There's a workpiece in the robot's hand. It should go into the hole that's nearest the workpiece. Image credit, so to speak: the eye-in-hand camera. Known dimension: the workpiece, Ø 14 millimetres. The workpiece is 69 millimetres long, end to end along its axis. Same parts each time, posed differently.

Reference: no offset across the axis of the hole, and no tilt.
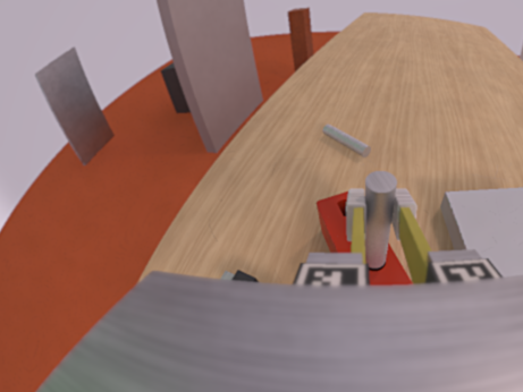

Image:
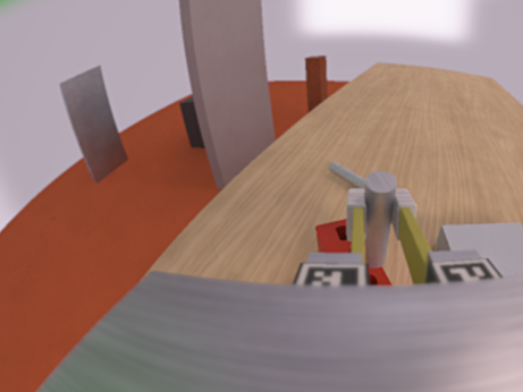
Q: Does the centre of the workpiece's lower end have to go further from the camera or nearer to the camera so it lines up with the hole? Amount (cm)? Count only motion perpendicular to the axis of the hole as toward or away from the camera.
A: nearer, 0.77 cm

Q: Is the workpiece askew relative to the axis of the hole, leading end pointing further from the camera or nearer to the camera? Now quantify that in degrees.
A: further, 11°

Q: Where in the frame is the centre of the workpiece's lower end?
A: [374, 258]

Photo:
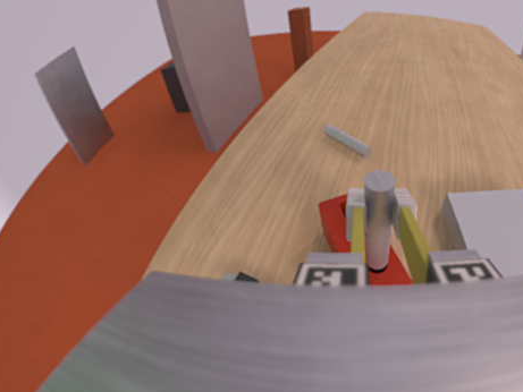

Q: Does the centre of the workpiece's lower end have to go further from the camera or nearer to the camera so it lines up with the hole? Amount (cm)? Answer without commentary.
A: nearer, 0.01 cm

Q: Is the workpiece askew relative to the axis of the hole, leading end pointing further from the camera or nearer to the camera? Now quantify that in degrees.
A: nearer, 1°

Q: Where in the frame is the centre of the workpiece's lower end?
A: [377, 259]

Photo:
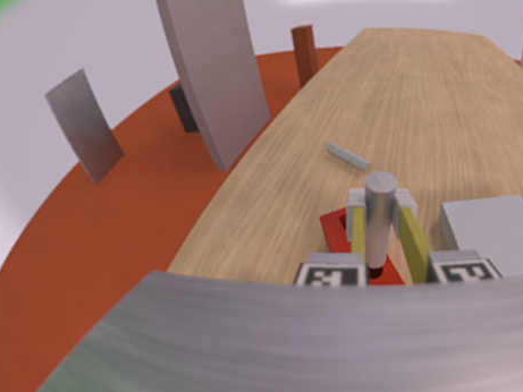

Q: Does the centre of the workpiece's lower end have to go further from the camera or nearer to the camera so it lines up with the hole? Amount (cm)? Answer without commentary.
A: further, 0.26 cm

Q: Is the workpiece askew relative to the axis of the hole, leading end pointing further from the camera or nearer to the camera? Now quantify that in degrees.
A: further, 3°

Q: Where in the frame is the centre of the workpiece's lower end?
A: [374, 258]

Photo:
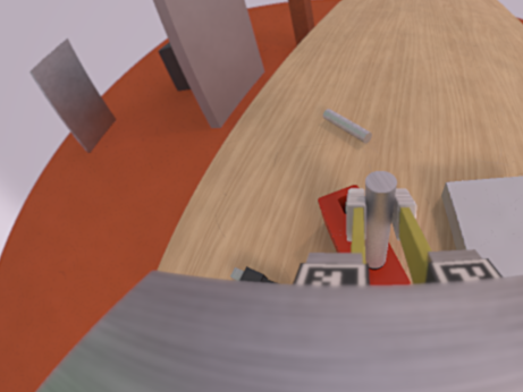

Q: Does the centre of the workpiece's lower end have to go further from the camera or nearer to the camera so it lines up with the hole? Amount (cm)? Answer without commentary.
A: further, 0.35 cm

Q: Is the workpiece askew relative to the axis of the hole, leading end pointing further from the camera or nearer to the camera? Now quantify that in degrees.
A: nearer, 8°

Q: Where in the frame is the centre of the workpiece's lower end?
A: [374, 258]

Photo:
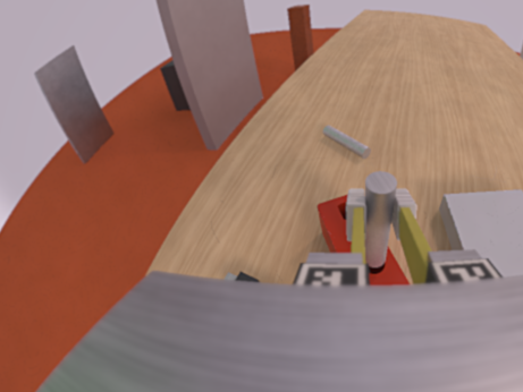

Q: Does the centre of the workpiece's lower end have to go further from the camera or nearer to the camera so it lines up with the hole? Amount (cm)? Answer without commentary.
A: nearer, 0.01 cm

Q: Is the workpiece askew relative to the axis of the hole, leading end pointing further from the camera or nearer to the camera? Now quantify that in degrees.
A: 0°

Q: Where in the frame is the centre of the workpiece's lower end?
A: [374, 257]

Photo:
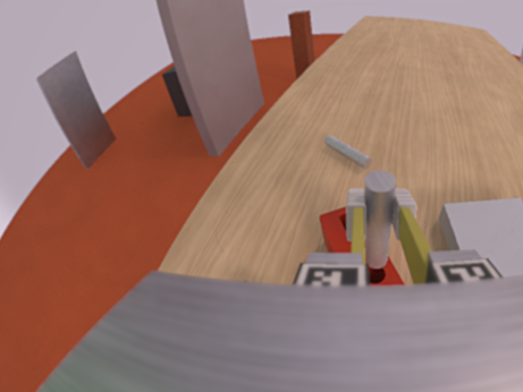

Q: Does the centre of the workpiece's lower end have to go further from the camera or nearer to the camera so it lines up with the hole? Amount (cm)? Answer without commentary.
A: nearer, 0.22 cm

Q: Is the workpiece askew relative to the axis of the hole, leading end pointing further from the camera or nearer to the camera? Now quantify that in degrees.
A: 0°

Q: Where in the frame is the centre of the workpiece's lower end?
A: [376, 258]

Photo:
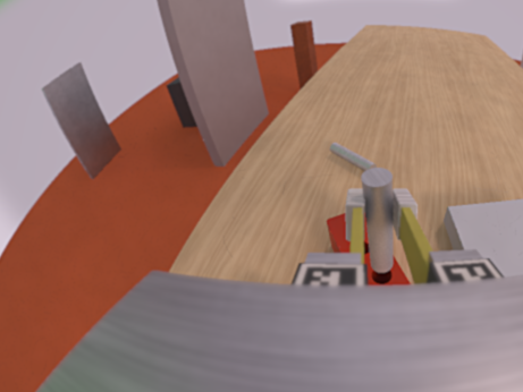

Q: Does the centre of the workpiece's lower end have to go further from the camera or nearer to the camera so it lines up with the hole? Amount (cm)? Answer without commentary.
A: further, 0.37 cm

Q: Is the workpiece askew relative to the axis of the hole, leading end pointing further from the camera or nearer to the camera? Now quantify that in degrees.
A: nearer, 3°

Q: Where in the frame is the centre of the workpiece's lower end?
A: [381, 263]
